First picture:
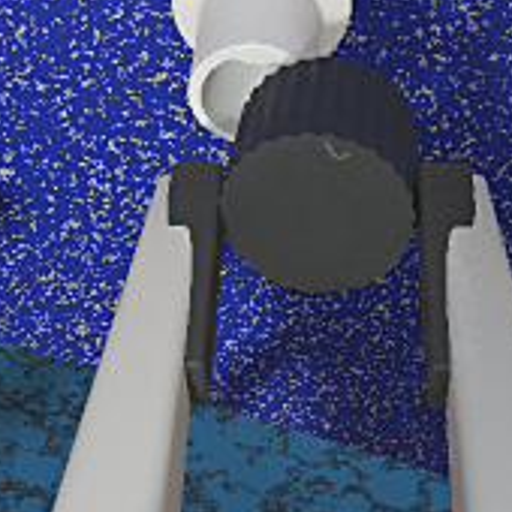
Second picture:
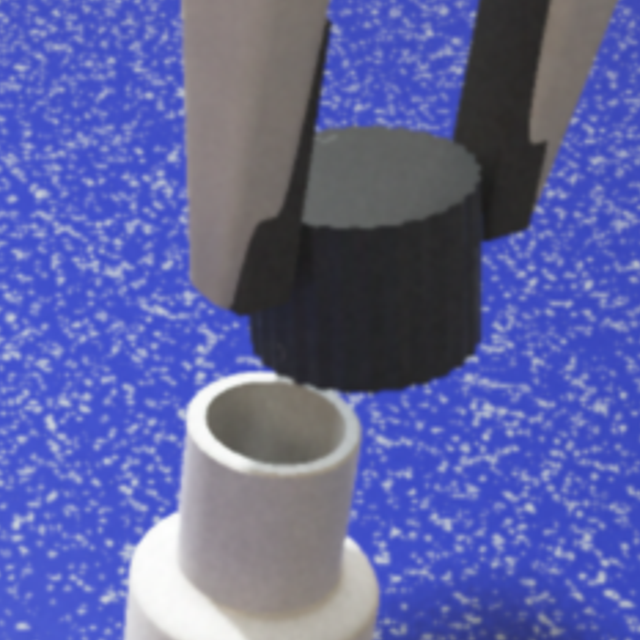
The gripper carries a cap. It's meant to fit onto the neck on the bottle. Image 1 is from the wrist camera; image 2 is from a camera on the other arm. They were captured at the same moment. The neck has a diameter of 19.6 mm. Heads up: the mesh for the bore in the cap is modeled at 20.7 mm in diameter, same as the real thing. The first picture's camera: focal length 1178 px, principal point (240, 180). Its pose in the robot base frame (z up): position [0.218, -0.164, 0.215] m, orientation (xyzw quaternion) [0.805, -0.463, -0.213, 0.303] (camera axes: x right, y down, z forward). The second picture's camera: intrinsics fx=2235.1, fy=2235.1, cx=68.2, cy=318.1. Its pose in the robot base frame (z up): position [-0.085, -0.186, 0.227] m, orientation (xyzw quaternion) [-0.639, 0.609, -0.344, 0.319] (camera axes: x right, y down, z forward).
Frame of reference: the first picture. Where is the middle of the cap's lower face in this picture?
(328, 135)
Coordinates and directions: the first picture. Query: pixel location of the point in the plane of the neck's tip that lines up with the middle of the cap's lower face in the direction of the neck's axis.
(329, 98)
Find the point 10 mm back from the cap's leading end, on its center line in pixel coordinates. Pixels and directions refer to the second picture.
(362, 255)
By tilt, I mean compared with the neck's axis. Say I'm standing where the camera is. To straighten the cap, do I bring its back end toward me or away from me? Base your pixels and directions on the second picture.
Toward
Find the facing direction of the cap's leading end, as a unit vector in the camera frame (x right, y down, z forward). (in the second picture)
[0.09, 0.87, 0.48]
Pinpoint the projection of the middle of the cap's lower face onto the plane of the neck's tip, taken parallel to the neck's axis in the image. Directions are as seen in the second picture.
(355, 395)
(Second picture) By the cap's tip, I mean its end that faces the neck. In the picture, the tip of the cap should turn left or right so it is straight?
left
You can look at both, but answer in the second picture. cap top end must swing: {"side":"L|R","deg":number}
{"side":"R","deg":9}
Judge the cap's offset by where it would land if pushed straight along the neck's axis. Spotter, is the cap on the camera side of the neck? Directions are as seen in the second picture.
No
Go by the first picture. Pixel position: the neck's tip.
(253, 98)
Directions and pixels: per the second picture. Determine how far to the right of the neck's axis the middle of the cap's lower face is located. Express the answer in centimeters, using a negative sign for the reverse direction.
0.86
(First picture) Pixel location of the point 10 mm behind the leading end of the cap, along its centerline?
(322, 174)
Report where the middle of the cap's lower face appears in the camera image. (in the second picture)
(365, 334)
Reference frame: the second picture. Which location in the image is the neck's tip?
(275, 421)
